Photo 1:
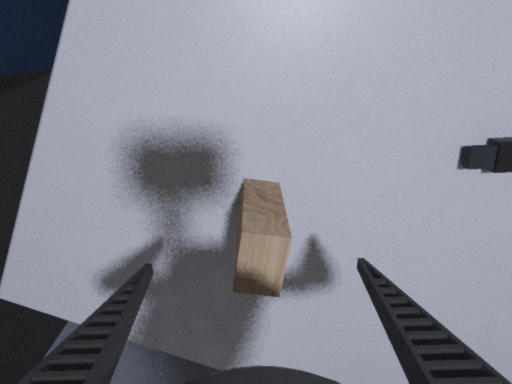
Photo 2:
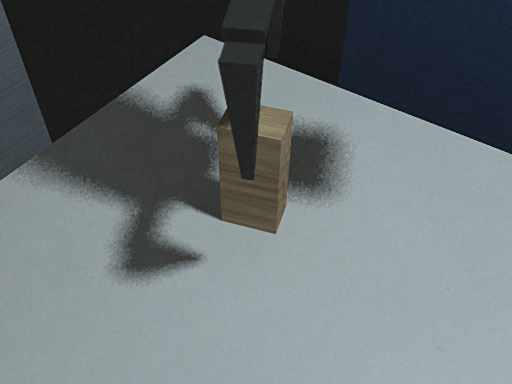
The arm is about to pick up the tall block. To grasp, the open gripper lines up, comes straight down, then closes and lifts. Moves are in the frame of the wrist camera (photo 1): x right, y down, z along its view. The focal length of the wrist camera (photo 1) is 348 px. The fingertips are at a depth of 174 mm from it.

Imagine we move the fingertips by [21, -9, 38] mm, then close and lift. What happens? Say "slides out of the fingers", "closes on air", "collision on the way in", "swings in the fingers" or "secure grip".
secure grip
